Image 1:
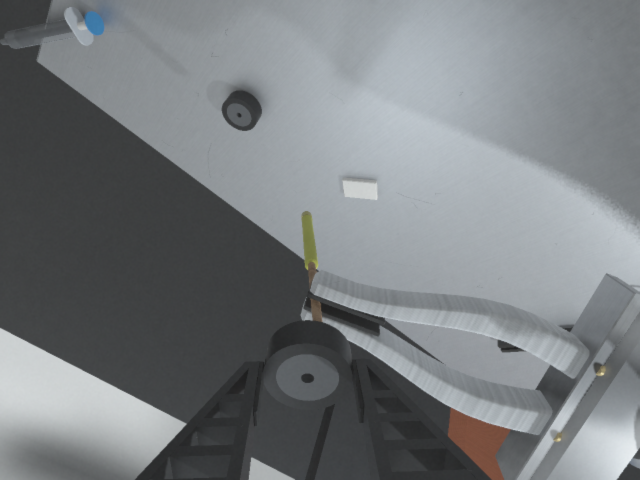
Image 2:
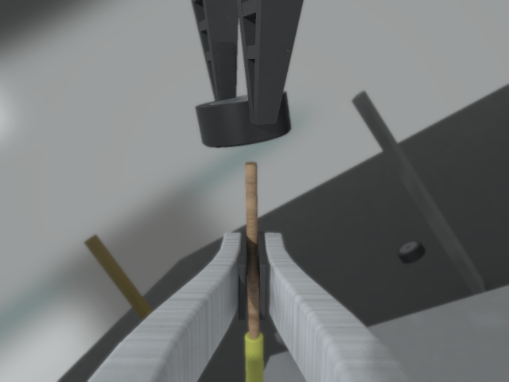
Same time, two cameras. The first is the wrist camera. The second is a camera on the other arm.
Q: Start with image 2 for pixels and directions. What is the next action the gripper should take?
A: Tilt the gripped piece's rear end 8.2° right and 2.1° toward the camera, pivoting on its leading end. Move the gripped piece 1.0 mm right and 3.8 mm toward the camera. Then push it straight on.
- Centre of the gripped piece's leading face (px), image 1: [309, 351]
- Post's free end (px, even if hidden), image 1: [319, 339]
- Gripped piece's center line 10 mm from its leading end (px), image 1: [307, 373]
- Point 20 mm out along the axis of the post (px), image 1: [323, 376]
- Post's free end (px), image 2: [251, 163]
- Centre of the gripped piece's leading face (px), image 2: [247, 137]
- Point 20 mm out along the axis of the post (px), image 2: [249, 97]
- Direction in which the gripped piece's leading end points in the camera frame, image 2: [0.16, 0.95, 0.28]
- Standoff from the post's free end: 7.3 mm
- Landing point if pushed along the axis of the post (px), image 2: [247, 160]
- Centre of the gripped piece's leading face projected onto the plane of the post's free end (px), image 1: [308, 339]
